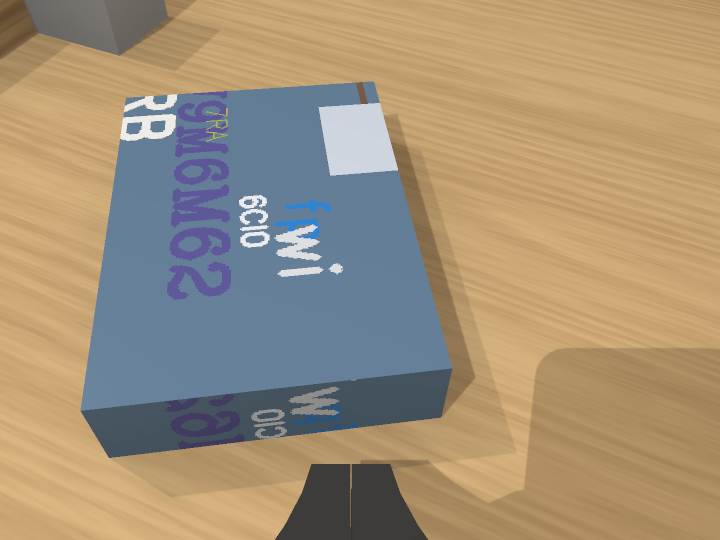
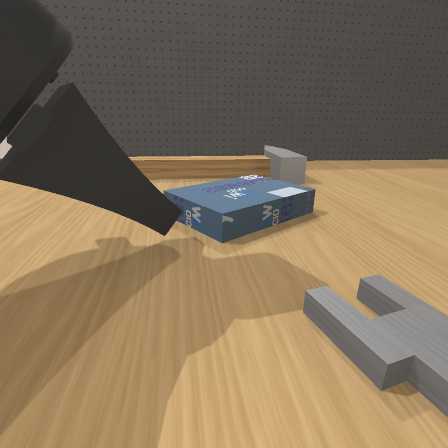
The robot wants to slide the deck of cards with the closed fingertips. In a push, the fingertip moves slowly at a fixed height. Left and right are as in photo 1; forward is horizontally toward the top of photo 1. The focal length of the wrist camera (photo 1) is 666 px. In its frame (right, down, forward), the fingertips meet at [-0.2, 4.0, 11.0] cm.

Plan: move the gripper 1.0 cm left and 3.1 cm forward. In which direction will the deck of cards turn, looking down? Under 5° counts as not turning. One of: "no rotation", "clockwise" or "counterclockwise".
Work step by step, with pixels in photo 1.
The push goes from [350, 511] to [300, 353].
In photo 1, it goes mostly up.
The center of mass is at [264, 237]. Projected to the push's height, it's at [262, 227].
The push's line passes through the center of mass.
Pushing up, through the center of mass, slides it with almost no turn.
Answer: no rotation

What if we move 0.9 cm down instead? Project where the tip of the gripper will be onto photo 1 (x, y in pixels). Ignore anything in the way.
[350, 531]

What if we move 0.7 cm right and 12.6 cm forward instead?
[378, 78]
